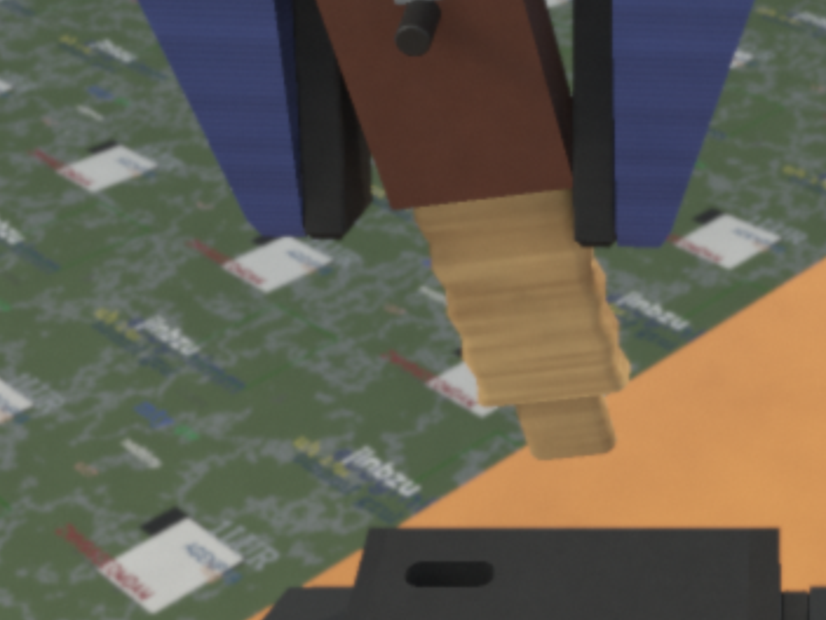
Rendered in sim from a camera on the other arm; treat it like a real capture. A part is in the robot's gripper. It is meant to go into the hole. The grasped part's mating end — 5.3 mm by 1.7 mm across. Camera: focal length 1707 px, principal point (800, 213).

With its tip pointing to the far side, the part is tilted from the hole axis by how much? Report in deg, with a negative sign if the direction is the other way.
-3

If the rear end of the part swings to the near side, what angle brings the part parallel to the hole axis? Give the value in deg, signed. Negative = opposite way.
+3

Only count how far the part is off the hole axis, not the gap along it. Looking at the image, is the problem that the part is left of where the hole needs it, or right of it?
It's right of it.

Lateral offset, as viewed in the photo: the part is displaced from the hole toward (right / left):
Right

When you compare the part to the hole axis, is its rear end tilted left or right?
Left

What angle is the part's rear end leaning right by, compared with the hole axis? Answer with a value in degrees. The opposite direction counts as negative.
-8

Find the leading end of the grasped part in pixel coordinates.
(574, 448)

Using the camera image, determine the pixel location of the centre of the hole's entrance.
(450, 573)

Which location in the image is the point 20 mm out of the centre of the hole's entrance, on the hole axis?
(406, 337)

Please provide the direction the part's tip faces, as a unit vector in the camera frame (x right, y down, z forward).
[0.15, 0.80, 0.58]

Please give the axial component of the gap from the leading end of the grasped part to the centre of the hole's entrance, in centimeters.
1.11 cm

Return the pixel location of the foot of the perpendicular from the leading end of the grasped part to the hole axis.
(427, 449)
